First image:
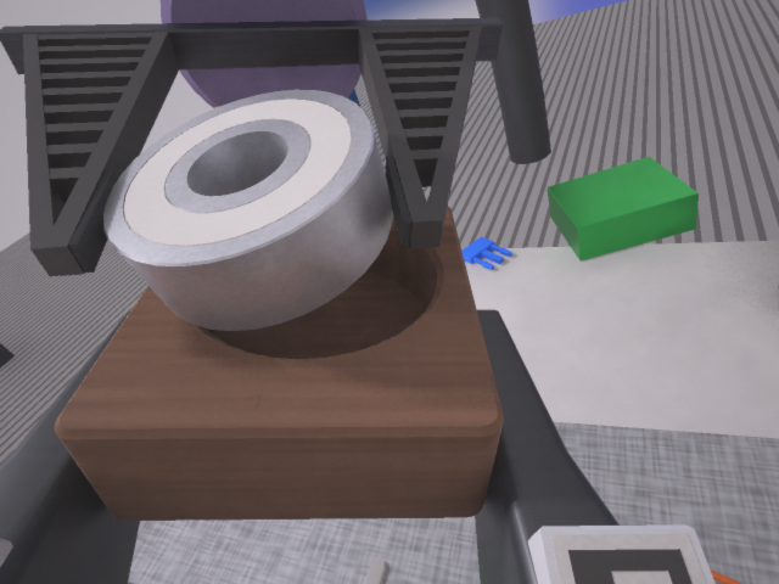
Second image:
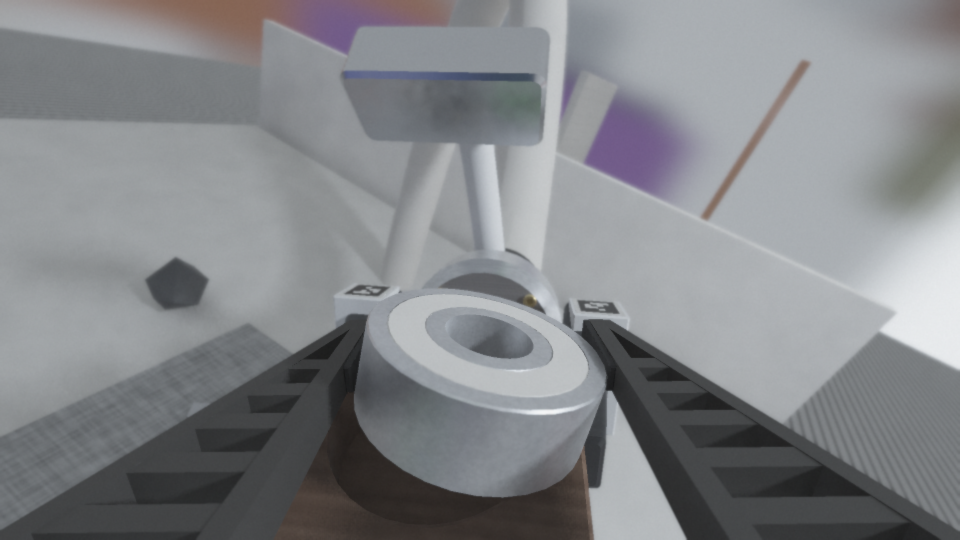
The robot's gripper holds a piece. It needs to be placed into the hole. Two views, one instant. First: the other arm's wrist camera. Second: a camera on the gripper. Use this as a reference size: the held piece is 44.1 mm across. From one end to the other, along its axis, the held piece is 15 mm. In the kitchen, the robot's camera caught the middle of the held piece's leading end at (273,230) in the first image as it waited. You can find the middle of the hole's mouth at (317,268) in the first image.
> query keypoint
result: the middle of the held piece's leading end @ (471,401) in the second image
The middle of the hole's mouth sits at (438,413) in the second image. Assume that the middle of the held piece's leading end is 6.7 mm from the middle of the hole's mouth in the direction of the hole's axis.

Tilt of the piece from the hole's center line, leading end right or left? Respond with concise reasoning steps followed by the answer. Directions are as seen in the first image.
Leading end at (273,230)
10 mm back along its center line: (250,186)
If it were straight, that would be at (265,178)
The difference has a component of 15.3 px left
At about 6.18 px/mm, that's 15.3 / 6.18 = 2.5 mm
Its back end leans asin(2.5 / 10) = 14° that way, so its leading end points right
Answer: right
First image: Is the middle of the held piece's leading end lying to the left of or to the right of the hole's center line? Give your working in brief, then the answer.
Leading end at (273,230), hole at (317,268)
Gap along the axis ≈ 6.7 mm
Pushed straight in, it lands at (279,261)
Its miss has a component of 36.6 px left
Scale that way ≈ 5.42 px/mm
Offset = 36.6 / 5.42 = 6.8 mm
Answer: left
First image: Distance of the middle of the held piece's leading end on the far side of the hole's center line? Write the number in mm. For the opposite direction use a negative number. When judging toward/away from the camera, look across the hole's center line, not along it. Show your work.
The first image: leading end at (273,230), hole at (317,268)
The second image: leading end at (471,401), hole at (438,413)
Let g be the gap along the axis, d the offset away from the first image's camera, and s the offset to the right in the first image
s ≈ -6.8 mm
In the first image it looks 7.6 mm out along the axis: 0.83 g + 0.55 d + 0.03 s = 7.6
In the second image it looks 1.3 mm out along the axis: 0.68 g - 0.73 d + 0.05 s = 1.3
Solving: g = 6.7 mm, d = 4.0 mm
Answer: 4.0
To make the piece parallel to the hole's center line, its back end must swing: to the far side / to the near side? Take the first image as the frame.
far side
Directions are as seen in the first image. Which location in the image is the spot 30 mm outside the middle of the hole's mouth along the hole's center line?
(298,99)
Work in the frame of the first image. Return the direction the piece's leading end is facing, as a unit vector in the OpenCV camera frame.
[0.20, 0.63, 0.75]
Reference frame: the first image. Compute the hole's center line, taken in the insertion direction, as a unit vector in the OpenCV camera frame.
[0.00, 0.80, 0.60]
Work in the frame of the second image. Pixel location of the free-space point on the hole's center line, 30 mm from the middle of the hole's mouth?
(430,290)
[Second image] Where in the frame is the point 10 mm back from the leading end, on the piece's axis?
(483,357)
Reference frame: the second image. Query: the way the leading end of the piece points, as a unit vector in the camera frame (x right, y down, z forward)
[-0.24, 0.93, 0.28]
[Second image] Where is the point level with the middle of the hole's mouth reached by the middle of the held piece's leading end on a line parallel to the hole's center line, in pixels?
(471,425)
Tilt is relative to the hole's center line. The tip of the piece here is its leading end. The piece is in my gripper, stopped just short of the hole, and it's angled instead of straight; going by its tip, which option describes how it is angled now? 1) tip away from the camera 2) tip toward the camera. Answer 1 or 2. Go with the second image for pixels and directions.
2
